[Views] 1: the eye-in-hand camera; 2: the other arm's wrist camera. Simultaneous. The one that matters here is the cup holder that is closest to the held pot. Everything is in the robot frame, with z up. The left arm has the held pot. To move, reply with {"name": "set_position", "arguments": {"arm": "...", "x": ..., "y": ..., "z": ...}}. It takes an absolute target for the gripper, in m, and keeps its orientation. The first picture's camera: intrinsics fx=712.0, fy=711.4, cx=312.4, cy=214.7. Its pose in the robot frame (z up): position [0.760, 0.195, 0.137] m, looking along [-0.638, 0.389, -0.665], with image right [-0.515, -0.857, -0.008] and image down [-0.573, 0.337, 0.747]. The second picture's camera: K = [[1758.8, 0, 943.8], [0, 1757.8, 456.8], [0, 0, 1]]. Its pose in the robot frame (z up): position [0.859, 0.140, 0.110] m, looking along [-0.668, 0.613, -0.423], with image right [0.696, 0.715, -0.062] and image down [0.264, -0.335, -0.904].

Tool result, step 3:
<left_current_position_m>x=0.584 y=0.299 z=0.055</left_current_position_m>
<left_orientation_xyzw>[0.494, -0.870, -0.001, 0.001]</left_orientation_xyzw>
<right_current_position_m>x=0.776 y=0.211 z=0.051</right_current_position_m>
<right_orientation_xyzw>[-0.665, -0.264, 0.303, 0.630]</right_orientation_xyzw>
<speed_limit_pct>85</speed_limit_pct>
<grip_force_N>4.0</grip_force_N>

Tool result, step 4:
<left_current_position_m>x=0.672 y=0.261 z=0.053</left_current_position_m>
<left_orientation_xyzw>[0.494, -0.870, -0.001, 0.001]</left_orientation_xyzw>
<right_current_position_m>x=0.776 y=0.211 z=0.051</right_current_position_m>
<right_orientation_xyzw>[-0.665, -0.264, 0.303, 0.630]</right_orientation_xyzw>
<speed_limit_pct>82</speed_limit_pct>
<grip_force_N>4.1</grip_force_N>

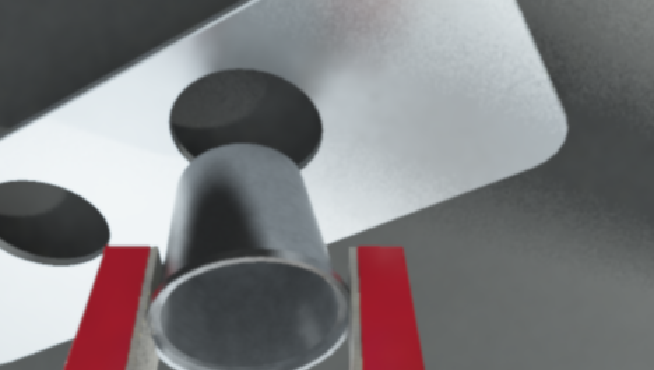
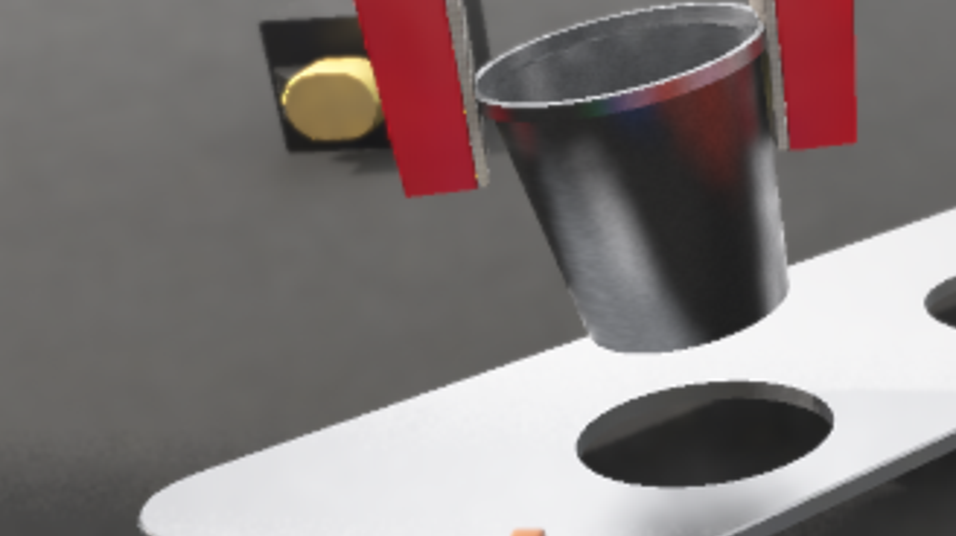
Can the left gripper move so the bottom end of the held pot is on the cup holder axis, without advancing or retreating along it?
{"name": "set_position", "arguments": {"arm": "left", "x": 0.674, "y": 0.260, "z": 0.053}}
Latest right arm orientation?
[-0.665, -0.264, 0.303, 0.630]
